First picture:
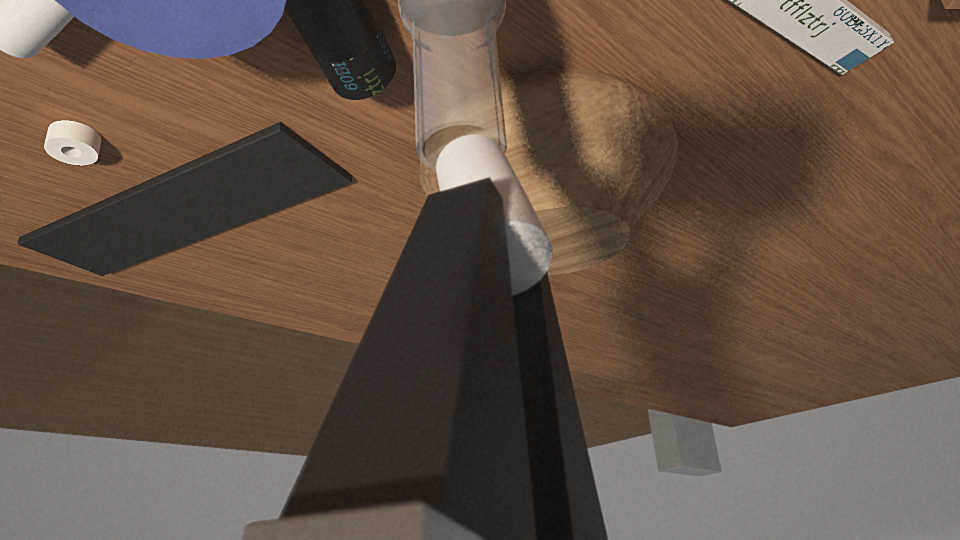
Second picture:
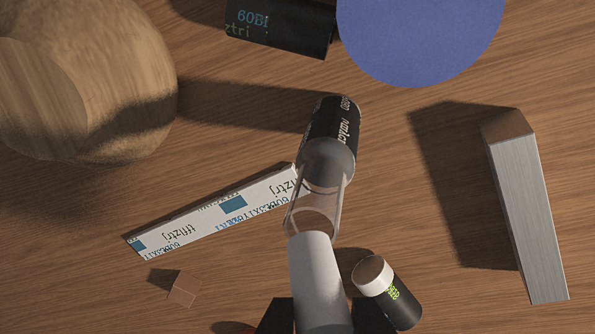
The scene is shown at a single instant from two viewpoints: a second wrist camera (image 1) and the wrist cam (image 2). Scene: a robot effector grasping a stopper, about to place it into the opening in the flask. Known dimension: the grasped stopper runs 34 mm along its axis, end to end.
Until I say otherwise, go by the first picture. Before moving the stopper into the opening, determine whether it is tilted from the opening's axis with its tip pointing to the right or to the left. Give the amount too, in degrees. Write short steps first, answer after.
Tip at (470,165)
10 mm back along its center line: (479,190)
If it were straight, that would be at (473,203)
The difference has a component of 6.8 px to the right
At about 4.59 px/mm, that's 6.8 / 4.59 = 1.5 mm
Its back end leans asin(1.5 / 10) = 9° that way, so its tip points to the left
So: left, 9°

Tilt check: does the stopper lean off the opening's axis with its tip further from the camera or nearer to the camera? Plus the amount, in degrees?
further, 23°
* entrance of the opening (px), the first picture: (461,149)
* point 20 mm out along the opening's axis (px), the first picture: (466,224)
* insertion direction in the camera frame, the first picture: [-0.06, -0.90, 0.43]
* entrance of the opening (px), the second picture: (310,229)
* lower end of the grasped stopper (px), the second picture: (308,242)
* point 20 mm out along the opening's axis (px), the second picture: (301,267)
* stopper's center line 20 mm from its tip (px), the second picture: (317,293)
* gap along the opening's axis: 5.3 mm
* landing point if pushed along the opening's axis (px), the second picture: (310,233)
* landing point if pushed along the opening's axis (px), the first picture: (469,146)

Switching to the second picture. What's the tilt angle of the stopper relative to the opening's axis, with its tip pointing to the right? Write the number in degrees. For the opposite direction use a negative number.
-20

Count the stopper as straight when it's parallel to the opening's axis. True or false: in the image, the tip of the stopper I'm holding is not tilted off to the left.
False

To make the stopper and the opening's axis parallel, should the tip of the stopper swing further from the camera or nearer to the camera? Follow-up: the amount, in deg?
further, 14°

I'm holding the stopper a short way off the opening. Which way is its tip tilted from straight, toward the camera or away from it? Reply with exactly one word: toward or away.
toward
